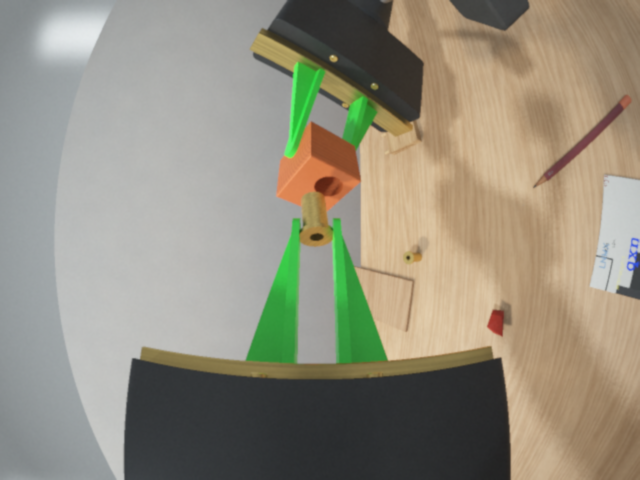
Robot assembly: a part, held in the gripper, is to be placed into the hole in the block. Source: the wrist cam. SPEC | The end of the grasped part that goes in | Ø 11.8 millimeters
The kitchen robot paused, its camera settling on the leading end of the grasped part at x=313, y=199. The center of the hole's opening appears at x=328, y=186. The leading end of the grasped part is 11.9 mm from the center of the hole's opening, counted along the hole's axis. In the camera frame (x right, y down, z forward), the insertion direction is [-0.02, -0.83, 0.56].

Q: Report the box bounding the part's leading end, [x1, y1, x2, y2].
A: [301, 191, 325, 207]

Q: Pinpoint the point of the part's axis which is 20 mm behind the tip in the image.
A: x=316, y=234

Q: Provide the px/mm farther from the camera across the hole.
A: 1.3

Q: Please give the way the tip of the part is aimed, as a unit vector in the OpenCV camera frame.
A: [-0.09, -0.83, 0.56]

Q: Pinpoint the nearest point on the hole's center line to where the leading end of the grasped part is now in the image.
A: x=329, y=204

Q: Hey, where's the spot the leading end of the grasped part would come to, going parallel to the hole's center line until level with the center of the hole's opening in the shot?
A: x=312, y=182

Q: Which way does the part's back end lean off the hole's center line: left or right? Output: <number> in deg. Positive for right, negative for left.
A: 4

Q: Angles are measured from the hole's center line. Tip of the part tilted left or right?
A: Left

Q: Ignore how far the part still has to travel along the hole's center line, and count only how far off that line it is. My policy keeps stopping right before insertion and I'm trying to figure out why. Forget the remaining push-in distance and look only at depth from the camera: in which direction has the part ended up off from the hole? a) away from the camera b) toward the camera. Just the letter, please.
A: b

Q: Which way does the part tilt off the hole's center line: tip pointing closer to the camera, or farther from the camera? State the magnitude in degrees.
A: 0°
